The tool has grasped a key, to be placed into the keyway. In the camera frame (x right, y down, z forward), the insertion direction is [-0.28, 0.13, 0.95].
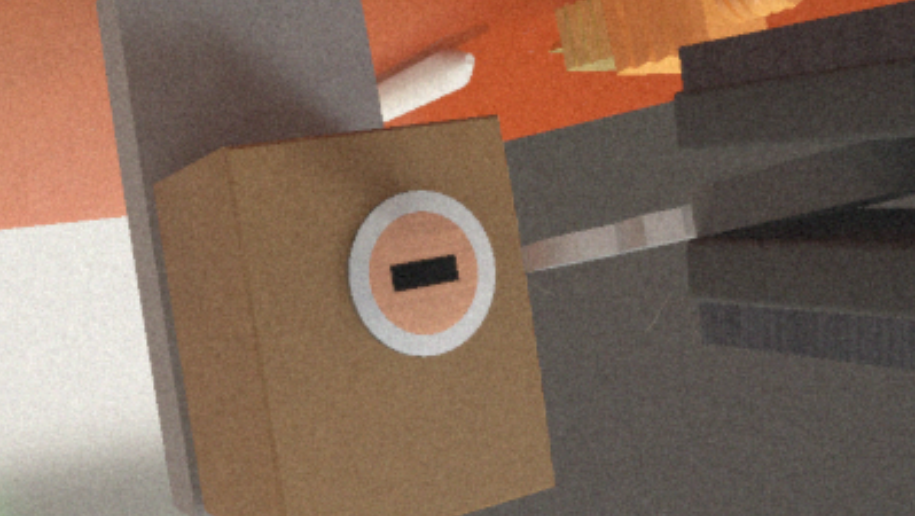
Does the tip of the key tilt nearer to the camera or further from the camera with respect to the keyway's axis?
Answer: nearer
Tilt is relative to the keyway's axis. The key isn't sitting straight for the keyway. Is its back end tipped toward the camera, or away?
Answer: Away
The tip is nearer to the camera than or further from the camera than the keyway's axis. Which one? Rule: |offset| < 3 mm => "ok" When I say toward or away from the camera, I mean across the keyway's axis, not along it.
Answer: further
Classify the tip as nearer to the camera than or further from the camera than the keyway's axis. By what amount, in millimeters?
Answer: 6.7 mm further
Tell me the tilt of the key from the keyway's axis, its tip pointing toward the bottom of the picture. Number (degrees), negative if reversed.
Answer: 4
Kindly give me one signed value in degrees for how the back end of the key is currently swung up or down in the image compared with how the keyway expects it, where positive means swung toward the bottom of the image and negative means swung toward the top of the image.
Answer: -4°
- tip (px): [531, 258]
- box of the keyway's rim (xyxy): [389, 253, 459, 292]
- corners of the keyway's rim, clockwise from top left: [389, 265], [455, 253], [459, 280], [393, 292]
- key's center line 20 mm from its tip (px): [661, 228]
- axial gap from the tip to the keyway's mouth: 12.2 mm
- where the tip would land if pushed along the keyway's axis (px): [474, 265]
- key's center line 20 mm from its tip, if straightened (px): [648, 244]
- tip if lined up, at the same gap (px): [478, 267]
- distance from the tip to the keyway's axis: 6.8 mm
